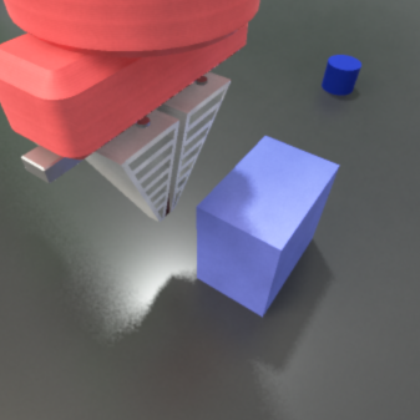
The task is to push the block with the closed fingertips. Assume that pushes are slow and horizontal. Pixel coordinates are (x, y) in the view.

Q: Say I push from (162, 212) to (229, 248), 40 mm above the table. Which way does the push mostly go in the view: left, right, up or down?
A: right

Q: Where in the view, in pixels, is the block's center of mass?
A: (264, 224)

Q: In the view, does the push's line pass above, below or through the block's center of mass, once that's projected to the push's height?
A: Below it

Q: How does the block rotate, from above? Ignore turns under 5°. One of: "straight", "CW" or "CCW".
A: CCW
